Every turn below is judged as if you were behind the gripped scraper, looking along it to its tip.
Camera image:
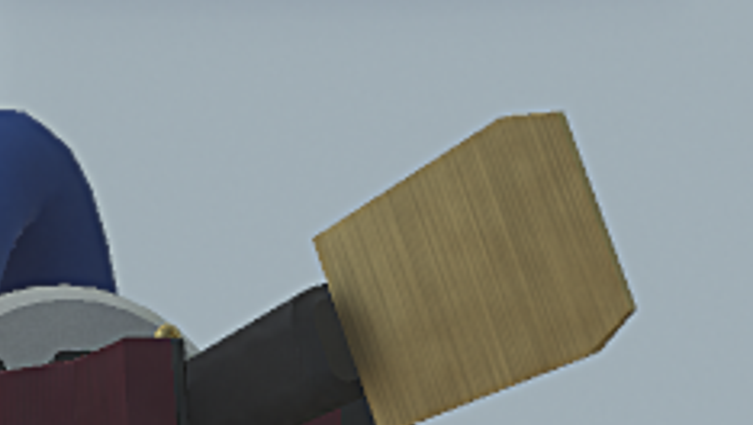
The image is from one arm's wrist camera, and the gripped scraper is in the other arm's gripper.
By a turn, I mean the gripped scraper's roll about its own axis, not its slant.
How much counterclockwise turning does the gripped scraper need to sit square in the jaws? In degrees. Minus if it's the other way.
15
